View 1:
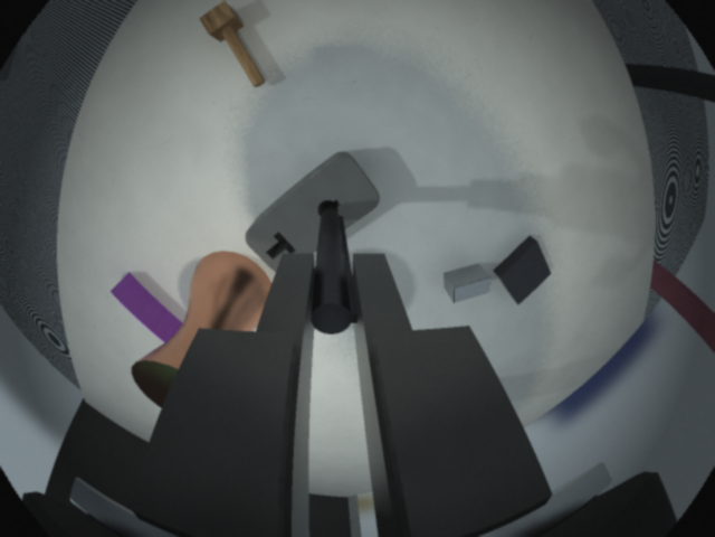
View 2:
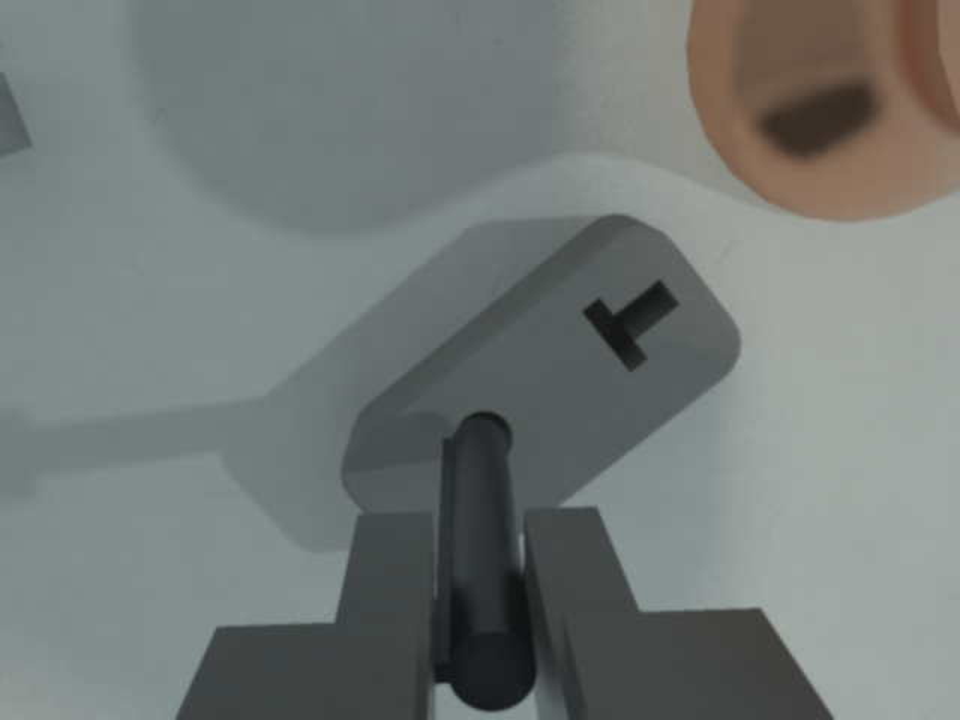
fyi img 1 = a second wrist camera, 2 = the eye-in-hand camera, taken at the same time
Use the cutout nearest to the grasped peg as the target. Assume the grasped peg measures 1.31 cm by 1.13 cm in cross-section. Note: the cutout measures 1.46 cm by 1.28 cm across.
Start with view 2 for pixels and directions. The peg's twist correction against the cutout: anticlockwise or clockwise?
The twist correction is anticlockwise.
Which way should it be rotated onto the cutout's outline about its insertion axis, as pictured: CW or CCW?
CCW
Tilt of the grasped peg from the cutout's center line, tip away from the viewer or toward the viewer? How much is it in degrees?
1 degree toward
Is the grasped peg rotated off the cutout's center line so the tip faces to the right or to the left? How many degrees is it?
1 degree right
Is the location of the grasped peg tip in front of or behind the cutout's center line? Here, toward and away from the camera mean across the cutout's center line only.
In front
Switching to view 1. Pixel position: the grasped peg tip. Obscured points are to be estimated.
(330, 218)
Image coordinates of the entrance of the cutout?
(328, 210)
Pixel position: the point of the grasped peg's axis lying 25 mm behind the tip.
(330, 233)
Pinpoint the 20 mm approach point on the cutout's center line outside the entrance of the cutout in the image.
(327, 221)
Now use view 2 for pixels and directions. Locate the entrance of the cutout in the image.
(484, 439)
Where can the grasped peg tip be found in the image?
(478, 443)
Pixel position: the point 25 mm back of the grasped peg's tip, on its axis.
(481, 486)
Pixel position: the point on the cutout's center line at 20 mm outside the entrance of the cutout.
(487, 468)
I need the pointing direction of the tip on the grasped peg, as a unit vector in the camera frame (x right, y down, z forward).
[-0.02, -0.24, 0.97]
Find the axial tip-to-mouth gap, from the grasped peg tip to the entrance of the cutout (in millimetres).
9.5
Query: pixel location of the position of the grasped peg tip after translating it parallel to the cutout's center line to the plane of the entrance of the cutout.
(477, 430)
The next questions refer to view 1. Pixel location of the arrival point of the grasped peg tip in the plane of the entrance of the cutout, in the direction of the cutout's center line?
(330, 213)
